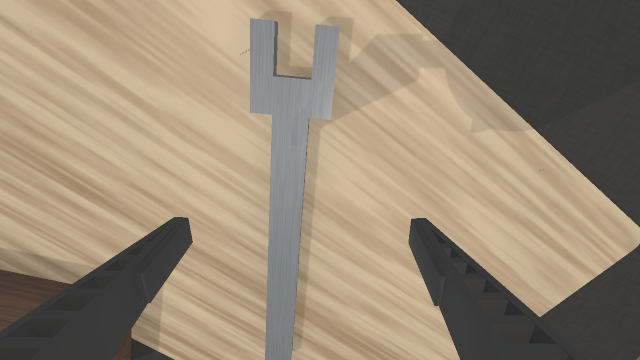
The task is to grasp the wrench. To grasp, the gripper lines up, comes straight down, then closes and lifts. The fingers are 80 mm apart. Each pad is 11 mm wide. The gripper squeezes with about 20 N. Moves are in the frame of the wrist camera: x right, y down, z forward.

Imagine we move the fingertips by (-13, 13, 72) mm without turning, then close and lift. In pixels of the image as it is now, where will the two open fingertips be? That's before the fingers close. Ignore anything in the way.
(218, 233) and (353, 233)

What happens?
It's held firmly, and lifts cleanly.
